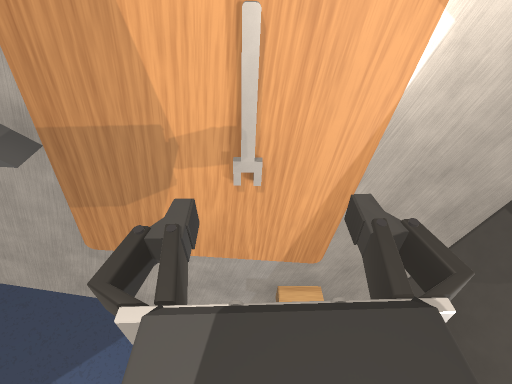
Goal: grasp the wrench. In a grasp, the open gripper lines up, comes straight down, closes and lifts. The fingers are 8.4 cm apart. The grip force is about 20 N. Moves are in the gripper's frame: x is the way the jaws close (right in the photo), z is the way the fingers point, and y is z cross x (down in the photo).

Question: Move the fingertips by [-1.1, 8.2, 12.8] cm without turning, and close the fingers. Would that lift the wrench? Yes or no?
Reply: Yes
